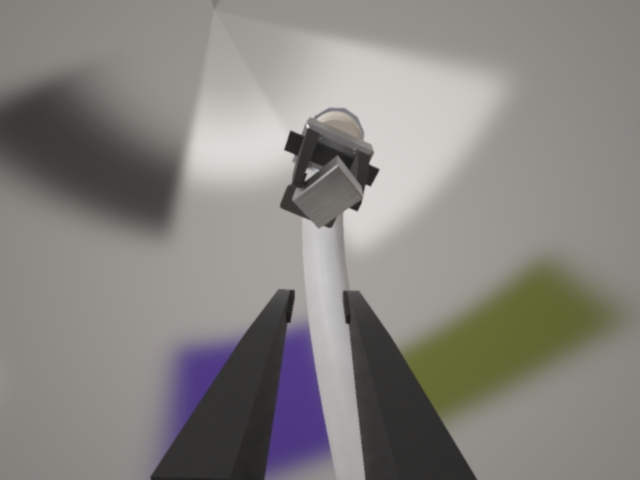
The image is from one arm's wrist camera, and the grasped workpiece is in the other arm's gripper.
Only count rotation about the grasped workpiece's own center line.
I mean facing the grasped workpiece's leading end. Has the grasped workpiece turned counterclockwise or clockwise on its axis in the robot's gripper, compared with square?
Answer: Clockwise

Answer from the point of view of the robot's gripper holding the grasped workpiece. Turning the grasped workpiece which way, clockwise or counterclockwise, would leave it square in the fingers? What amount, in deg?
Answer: Clockwise, 29°

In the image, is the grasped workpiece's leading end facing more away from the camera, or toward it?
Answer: Toward

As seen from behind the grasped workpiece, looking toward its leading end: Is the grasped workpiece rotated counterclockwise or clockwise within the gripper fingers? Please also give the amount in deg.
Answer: Counterclockwise, 29°
